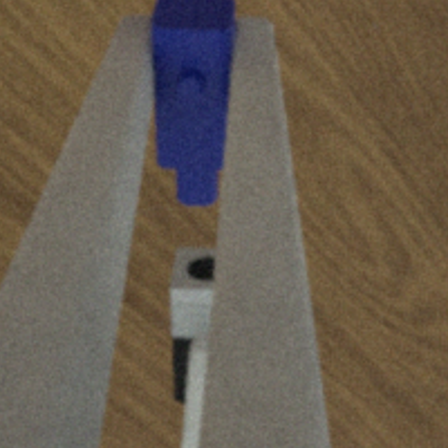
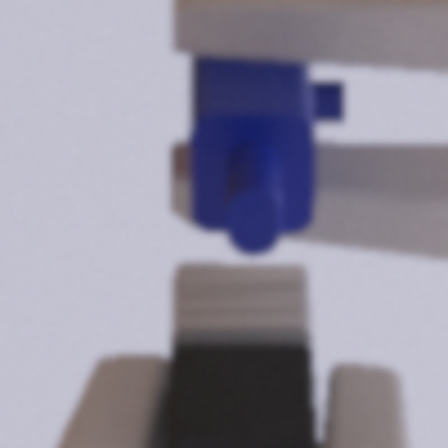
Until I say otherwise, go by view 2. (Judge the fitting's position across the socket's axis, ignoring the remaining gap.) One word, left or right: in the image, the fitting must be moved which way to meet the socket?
left

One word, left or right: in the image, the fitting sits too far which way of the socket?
right

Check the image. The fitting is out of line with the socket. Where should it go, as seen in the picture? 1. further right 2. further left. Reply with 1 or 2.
2

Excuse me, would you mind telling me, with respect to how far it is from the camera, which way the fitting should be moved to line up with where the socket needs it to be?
Farther from the camera
